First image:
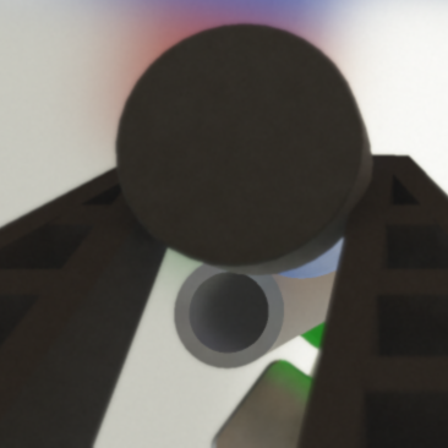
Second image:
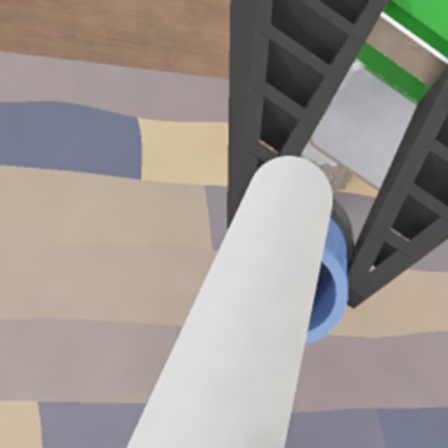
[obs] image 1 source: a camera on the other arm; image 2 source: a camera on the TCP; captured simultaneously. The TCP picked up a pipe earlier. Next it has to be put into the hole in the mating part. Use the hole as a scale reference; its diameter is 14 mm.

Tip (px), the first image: [228, 312]
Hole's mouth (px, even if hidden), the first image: [304, 204]
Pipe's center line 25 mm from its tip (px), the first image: [264, 302]
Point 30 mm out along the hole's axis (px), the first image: [331, 230]
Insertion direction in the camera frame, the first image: [0.00, -0.23, -0.97]
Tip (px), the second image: [290, 198]
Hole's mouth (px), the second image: [293, 292]
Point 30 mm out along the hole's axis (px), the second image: [286, 348]
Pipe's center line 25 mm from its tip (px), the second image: [275, 243]
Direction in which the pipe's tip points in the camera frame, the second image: [0.00, -0.42, 0.91]
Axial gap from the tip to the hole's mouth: 0.7 mm
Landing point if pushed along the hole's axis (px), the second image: [290, 197]
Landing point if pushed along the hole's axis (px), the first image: [227, 312]

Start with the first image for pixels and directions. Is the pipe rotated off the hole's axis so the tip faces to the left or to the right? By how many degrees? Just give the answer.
0°

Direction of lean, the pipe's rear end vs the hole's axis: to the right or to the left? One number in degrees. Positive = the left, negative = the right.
0

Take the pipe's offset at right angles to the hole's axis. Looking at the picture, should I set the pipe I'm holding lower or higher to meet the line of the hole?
higher

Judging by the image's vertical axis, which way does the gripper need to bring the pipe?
Up

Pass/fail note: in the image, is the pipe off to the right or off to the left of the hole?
Off to the left

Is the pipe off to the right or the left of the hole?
It's off to the left.

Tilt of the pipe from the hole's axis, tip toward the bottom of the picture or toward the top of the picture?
Down
